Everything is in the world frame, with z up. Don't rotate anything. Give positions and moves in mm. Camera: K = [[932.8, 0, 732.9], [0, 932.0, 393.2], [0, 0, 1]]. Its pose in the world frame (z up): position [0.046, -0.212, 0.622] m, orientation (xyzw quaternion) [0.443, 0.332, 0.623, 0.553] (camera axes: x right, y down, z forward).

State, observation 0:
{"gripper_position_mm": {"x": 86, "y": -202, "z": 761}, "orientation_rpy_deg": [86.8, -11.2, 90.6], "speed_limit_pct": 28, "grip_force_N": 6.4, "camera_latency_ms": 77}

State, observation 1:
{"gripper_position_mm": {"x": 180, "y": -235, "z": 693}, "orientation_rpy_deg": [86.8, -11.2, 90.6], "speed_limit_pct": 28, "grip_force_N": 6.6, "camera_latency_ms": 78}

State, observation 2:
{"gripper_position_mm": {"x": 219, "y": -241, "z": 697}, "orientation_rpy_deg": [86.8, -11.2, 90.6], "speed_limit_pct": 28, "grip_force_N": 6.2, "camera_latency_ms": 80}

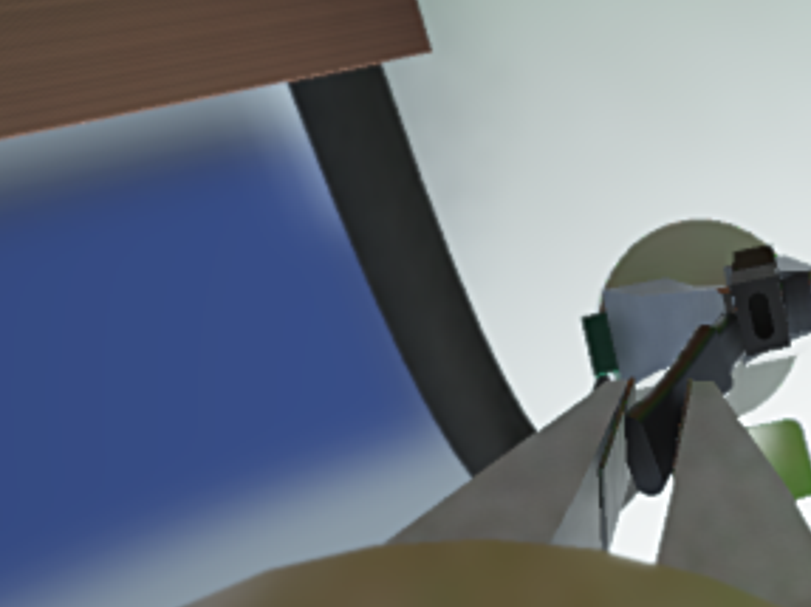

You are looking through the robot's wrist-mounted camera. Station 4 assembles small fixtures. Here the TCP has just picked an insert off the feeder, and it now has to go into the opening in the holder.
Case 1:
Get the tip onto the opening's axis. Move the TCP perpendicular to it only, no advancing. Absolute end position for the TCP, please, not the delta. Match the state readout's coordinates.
{"x": 219, "y": -234, "z": 697}

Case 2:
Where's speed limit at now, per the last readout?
28%

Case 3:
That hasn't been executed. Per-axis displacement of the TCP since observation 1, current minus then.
{"x": 39, "y": -6, "z": 4}
